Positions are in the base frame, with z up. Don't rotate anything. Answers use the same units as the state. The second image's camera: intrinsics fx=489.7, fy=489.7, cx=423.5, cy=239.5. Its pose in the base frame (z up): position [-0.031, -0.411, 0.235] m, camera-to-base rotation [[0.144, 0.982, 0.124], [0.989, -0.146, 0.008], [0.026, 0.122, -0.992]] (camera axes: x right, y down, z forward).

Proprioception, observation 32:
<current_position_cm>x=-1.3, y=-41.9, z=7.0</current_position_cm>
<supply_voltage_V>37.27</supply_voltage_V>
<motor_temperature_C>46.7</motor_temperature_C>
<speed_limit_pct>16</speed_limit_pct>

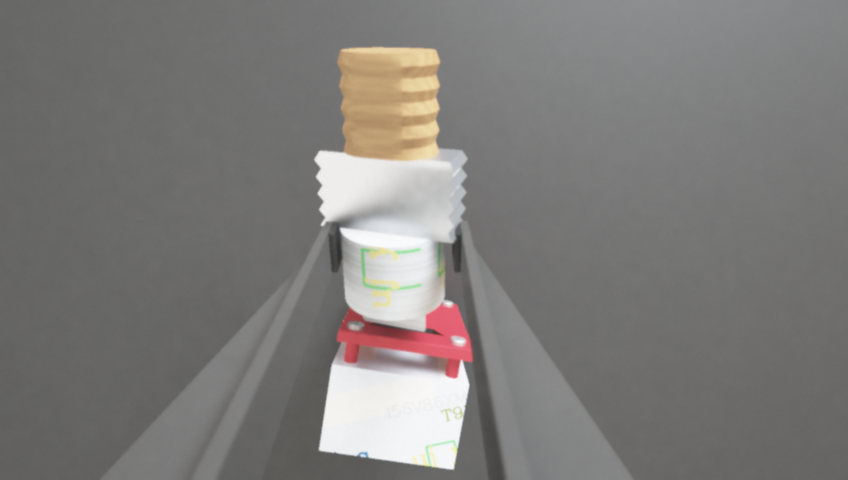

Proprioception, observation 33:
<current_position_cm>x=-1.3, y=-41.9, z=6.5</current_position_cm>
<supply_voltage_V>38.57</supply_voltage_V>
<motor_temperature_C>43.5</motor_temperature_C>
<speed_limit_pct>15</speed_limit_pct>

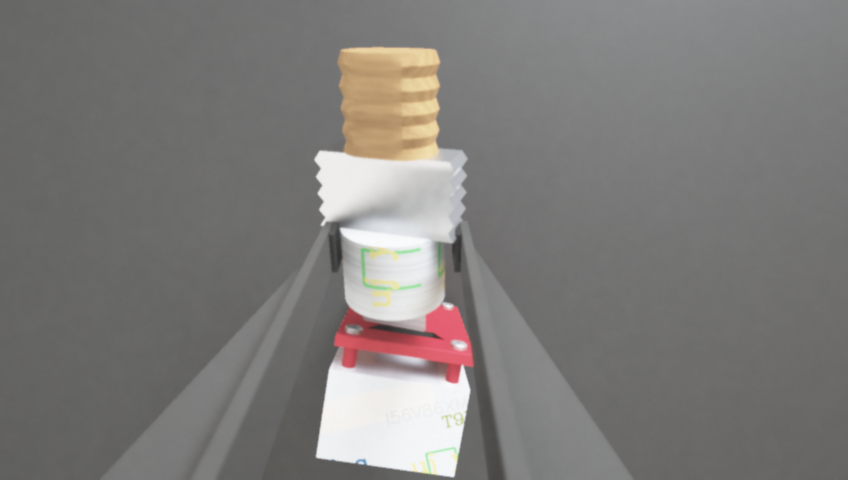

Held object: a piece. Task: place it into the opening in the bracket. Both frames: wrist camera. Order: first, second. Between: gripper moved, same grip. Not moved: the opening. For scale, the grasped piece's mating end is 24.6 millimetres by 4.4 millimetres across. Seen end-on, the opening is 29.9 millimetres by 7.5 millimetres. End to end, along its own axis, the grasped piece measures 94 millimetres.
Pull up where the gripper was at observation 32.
x=-1.3, y=-41.9, z=7.0
